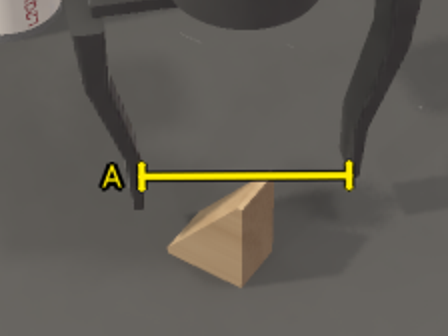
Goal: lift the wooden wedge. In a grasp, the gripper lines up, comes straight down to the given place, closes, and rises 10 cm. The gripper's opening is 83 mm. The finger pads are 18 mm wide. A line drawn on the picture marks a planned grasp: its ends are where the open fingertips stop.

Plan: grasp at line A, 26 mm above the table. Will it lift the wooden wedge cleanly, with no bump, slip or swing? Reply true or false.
false
